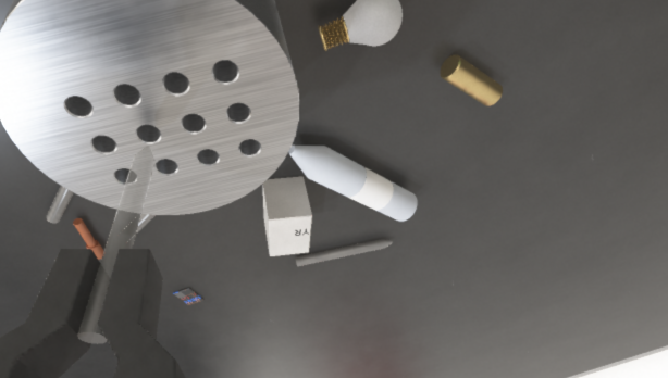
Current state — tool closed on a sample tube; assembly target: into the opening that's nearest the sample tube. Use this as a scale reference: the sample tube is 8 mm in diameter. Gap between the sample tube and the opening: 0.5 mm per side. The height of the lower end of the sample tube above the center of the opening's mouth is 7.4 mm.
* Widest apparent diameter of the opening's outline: 24 px
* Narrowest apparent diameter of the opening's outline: 17 px
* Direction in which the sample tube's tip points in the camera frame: [0.00, -0.80, 0.60]
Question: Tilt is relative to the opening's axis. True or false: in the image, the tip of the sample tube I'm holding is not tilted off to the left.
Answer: True
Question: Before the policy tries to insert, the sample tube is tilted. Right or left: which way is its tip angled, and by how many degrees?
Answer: Right, 8.4 degrees
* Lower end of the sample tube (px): [148, 147]
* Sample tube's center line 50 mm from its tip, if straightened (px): [141, 248]
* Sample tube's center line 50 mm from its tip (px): [118, 249]
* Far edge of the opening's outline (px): [148, 143]
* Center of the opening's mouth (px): [148, 134]
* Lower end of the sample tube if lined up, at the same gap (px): [147, 146]
